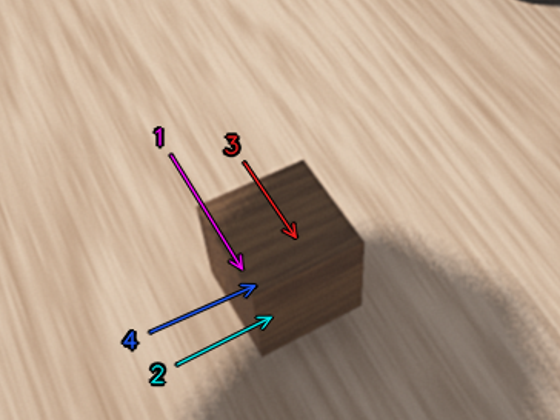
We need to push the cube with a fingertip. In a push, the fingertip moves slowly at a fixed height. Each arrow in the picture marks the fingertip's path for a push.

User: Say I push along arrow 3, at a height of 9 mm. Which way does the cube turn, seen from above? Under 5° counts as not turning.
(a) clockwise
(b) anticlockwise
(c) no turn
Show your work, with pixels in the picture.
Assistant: The push goes from (244, 162) to (295, 237).
In the picture, it goes mostly down.
The center of mass is at (282, 258). Projected to the push's height, it's at (284, 275).
The push's line passes right of the center of mass.
Pushing down, right of the center of mass, turns it clockwise.
Answer: a
